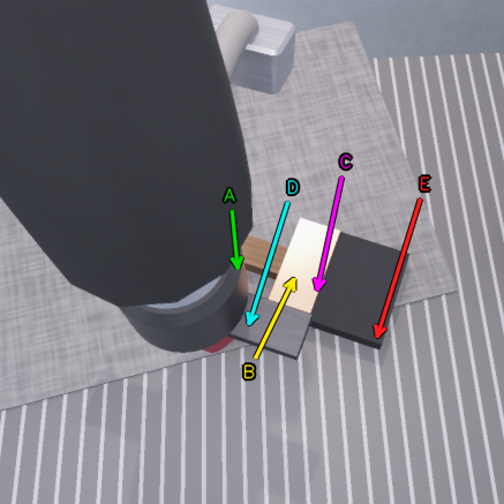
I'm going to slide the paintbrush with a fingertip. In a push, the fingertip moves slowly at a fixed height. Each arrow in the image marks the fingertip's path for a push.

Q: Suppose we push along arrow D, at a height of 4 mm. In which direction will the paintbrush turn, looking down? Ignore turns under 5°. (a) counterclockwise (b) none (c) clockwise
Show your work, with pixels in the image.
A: The push goes from [287, 202] to [249, 323].
In the image, it goes mostly down.
The center of mass is at [296, 268].
The push's line passes left of the center of mass.
Pushing down, left of the center of mass, turns it counterclockwise.
Answer: a
